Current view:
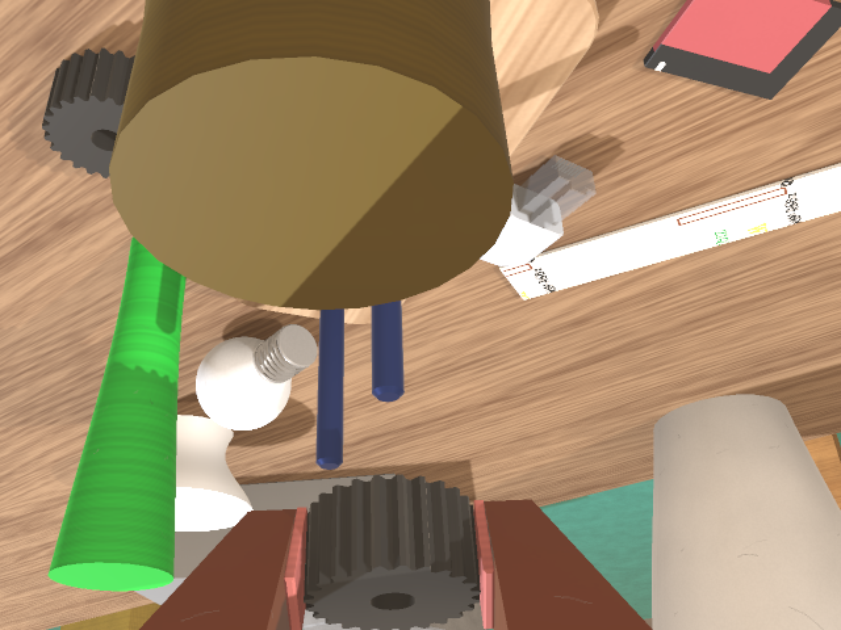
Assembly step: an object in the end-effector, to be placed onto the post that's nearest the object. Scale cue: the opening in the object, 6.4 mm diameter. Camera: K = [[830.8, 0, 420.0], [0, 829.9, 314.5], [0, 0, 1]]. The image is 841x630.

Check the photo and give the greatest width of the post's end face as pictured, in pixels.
22 px
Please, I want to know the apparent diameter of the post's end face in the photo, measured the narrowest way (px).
9 px
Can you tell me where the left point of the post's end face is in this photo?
(377, 397)
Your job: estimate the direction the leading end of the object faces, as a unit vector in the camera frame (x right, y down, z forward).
[-0.05, -0.77, 0.64]
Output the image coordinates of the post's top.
(388, 397)
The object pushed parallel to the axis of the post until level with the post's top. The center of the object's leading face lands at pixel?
(388, 395)
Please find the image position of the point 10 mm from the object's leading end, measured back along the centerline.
(392, 580)
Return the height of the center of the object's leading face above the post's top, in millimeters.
19 mm
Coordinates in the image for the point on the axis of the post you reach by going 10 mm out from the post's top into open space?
(389, 456)
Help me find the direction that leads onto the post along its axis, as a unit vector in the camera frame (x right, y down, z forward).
[-0.04, -0.86, 0.51]
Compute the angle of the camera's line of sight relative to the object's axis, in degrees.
64°
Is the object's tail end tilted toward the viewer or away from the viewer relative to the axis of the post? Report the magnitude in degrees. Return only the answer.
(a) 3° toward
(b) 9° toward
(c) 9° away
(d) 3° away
b
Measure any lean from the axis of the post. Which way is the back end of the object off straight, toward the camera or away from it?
Toward the camera, by 9°.
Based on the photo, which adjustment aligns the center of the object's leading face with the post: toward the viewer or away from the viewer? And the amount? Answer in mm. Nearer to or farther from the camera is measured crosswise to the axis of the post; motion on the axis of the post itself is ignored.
Away, 1 mm
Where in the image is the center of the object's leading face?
(390, 514)
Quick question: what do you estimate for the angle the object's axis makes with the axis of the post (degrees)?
9°
